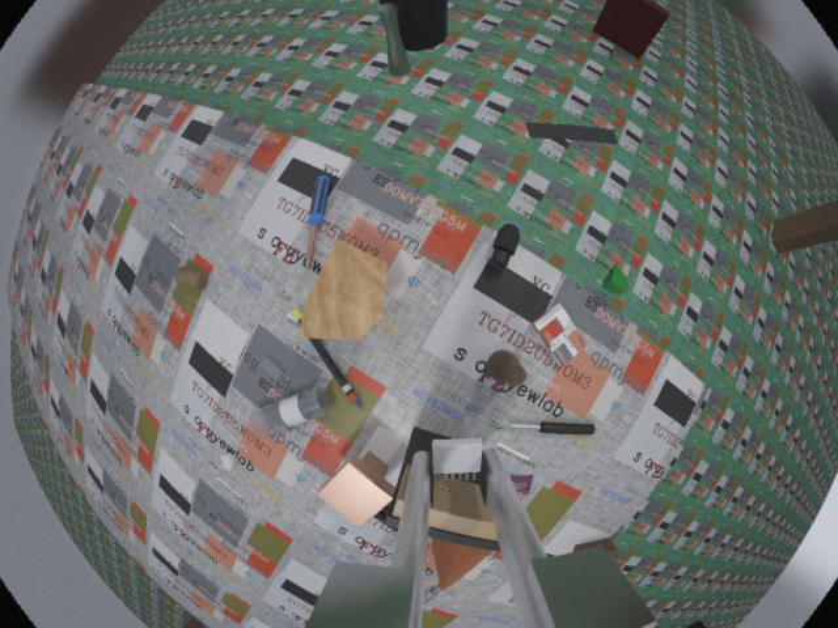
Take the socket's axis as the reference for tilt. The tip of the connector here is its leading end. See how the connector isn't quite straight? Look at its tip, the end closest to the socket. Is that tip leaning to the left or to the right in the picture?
Right
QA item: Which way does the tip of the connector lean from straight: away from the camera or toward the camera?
The tip leans 24° away from the camera.
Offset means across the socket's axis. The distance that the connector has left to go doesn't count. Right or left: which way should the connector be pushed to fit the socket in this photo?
It should be pushed to the left.
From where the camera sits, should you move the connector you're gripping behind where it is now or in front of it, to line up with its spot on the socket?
Behind
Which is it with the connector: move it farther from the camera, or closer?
Move it farther from the camera, 3 mm.
